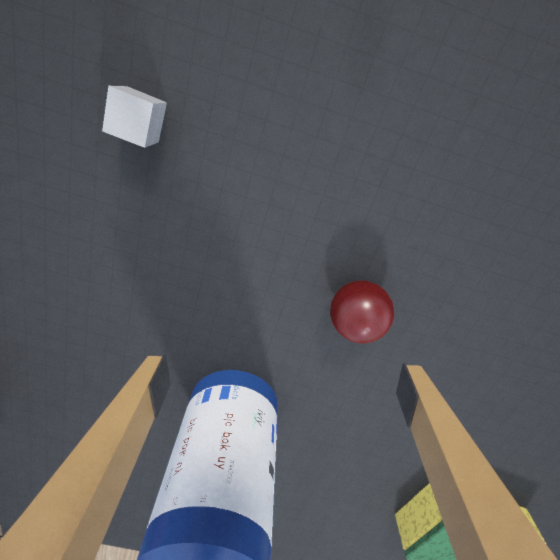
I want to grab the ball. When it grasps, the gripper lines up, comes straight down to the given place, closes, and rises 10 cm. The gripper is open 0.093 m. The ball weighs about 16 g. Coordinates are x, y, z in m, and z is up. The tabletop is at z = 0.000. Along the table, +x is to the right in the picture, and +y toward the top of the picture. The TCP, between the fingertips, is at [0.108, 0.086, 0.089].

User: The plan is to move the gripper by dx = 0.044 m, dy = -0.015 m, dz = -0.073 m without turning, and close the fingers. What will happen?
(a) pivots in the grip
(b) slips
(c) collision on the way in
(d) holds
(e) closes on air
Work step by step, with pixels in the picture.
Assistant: Open fingertips: [281, 306] and [437, 311]
Their height above the table: 0.016 m
Way in: clear.
The fingers overlap it by 0.021 m from their tips.
Width at the pads: 0.036 m
Once gripped, the pads press on it head-on.
Weight: about 16 g
Center of mass: [361, 311], 0.000 m horizontally from the middle of where it's gripped
The pads can hold that.
Answer: d
